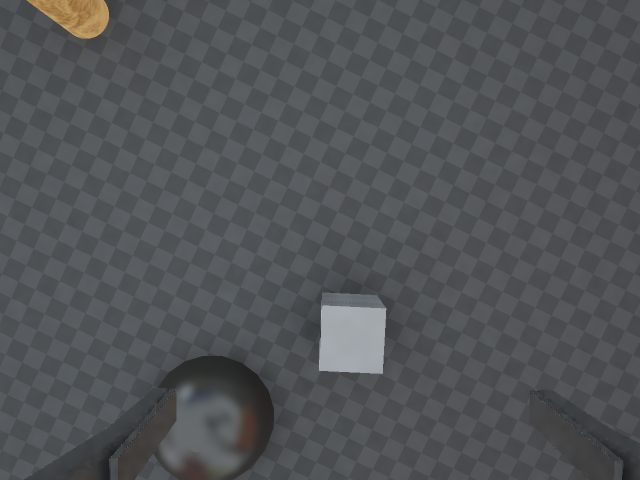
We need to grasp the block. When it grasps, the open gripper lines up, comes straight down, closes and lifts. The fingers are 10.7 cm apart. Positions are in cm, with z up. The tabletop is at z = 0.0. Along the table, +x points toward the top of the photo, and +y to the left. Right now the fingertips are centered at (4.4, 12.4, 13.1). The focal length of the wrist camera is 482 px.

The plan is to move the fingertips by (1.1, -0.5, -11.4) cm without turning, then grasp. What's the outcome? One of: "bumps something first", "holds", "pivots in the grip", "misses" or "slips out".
holds
